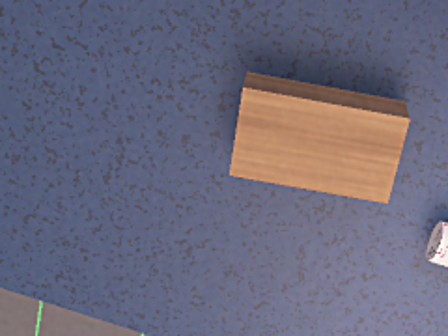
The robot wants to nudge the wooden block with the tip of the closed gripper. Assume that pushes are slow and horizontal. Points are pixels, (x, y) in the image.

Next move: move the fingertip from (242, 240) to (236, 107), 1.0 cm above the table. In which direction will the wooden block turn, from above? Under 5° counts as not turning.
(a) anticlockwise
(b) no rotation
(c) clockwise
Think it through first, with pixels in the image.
In the image, it goes mostly up.
The center of mass is at (317, 137).
The push's line passes left of the center of mass.
Pushing up, left of the center of mass, turns it clockwise.
Answer: c
